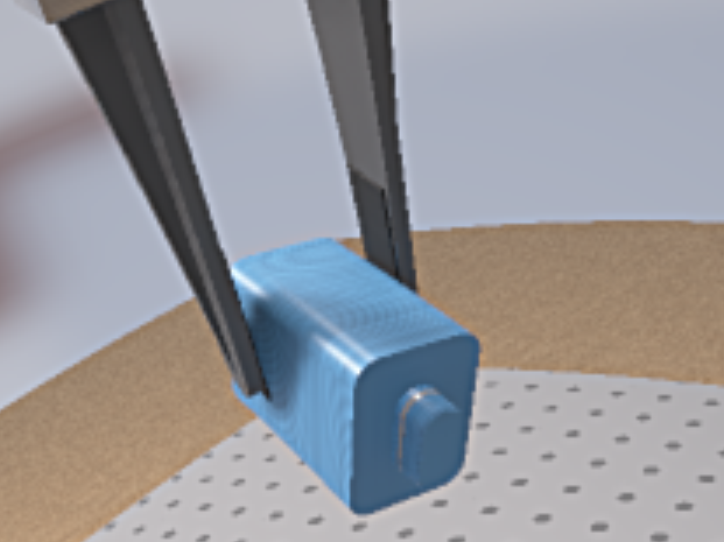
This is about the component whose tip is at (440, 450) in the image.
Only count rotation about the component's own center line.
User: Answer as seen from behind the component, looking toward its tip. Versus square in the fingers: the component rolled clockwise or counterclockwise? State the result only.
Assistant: counterclockwise

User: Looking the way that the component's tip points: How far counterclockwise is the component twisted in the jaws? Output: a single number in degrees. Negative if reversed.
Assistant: +12.7

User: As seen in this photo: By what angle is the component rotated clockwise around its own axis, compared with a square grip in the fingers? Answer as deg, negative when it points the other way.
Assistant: +12.7

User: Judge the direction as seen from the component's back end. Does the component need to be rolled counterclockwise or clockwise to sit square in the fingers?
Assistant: clockwise
